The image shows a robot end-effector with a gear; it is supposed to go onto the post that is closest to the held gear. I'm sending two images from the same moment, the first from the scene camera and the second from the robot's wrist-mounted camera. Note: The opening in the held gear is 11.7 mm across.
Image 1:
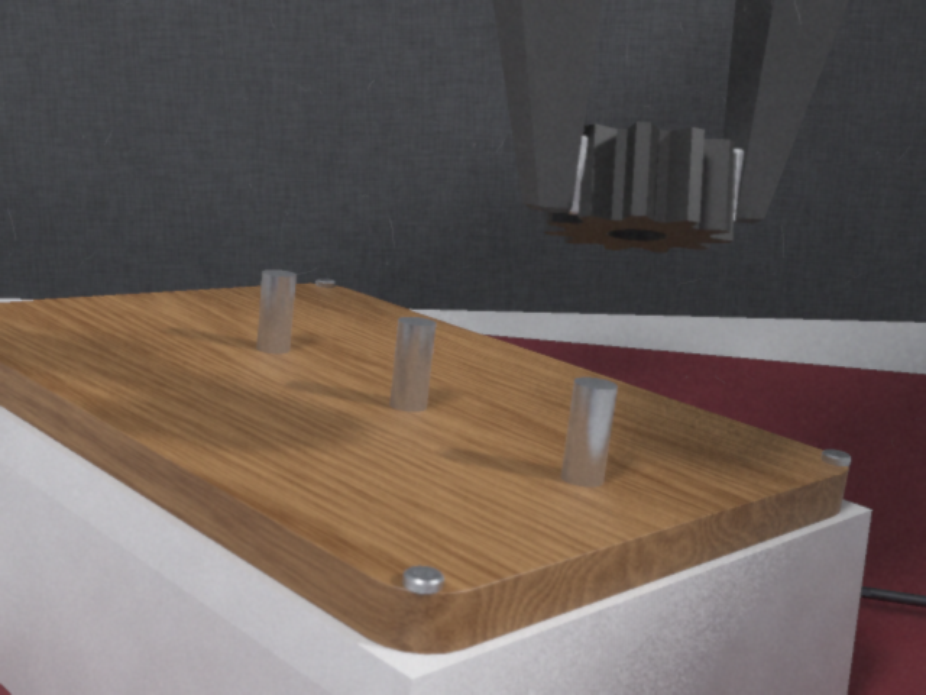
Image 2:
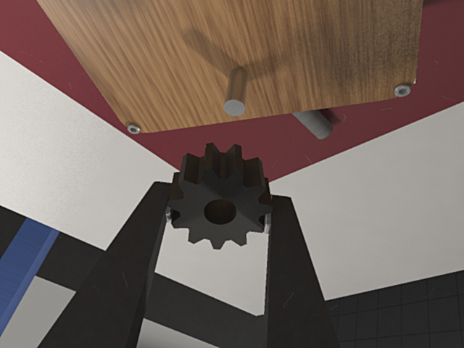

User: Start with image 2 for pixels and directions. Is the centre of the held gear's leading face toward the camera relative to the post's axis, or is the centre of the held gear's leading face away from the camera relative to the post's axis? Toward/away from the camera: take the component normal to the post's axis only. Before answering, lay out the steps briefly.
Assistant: Image 2: leading end at x=220, y=183, post at x=234, y=108
Image 1: leading end at x=637, y=235, post at x=595, y=383
Let g be the gap along the axis, d the offset away from image 2's camera, and s the offset to the right in image 2
s ≈ -0.8 mm
In image 2 it looks 29.3 mm out along the axis: 0.68 g + 0.73 d = 29.3
In image 1 it looks 29.9 mm out along the axis: 0.97 g - 0.22 d + 0.12 s = 29.9
Solving: g = 33.0 mm, d = 9.4 mm
Answer: away
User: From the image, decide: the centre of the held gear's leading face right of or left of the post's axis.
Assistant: left
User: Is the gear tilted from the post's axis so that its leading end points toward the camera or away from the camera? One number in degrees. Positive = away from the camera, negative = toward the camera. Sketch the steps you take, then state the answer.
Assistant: If it were straight, the gear would be seen about 54° from end-on
It's seen about 36° from end-on
Its rear end leans 54 - 36 = 18° toward the camera, so its leading end points away from the camera
Answer: +18
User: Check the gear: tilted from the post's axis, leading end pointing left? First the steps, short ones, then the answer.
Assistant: Leading end at x=220, y=183
10 mm back along its center line: x=220, y=199
If it were straight, that would be at x=217, y=204
The difference has a component of 2.3 px right
At about 2.7 px/mm, that's 2.3 / 2.7 = 0.9 mm
Its rear end leans asin(0.9 / 10) = 5° that way, so its leading end points left
Answer: yes
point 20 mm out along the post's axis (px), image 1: x=609, y=290
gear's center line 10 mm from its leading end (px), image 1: x=640, y=184
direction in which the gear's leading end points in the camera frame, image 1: [-0.07, 0.99, -0.10]
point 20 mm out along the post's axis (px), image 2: x=228, y=143
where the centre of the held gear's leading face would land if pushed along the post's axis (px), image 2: x=229, y=123
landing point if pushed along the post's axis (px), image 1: x=613, y=396
